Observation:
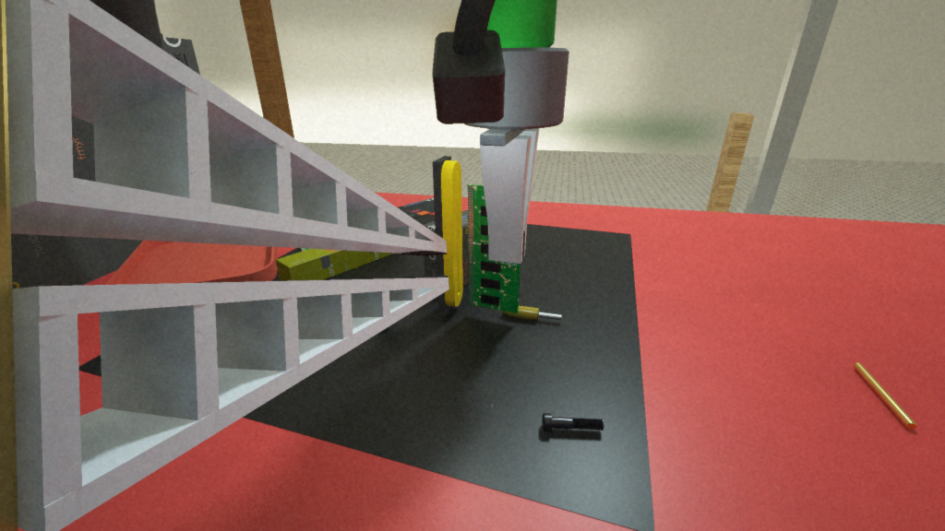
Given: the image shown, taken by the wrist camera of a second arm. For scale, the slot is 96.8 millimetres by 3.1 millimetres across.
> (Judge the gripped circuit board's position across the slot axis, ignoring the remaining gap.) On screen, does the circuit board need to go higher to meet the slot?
Yes
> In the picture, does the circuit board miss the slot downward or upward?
It misses downward in the picture.
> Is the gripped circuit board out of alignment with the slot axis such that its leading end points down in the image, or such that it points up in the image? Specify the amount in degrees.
up, 1°
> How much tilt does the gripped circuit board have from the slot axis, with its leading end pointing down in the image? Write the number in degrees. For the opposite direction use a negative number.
-1
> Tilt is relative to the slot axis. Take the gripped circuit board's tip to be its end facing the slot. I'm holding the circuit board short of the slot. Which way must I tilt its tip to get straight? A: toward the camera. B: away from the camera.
A
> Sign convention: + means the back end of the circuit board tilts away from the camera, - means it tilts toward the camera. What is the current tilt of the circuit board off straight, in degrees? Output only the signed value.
-4
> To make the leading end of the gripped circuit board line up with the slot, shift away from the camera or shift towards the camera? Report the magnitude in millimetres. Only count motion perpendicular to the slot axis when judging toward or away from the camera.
Can't tell exactly from this view: probably between 2 mm towards and 9 mm away. I'd look again from closer, or from another side.
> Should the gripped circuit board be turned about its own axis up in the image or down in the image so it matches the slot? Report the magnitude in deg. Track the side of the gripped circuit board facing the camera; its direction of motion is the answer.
up, 1°
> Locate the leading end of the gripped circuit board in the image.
(468, 248)
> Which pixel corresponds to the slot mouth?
(458, 236)
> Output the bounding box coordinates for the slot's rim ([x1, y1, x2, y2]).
[456, 171, 459, 293]
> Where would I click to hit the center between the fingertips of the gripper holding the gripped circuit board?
(507, 257)
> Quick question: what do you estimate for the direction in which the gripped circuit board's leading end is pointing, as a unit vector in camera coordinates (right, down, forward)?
[-0.93, -0.15, 0.33]
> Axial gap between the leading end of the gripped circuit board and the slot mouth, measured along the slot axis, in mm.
9 mm
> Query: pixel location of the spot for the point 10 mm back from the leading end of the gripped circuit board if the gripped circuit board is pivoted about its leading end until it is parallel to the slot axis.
(481, 249)
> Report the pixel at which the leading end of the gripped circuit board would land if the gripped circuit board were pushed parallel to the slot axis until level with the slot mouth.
(456, 247)
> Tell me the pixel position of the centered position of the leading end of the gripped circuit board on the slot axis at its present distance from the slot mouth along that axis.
(470, 237)
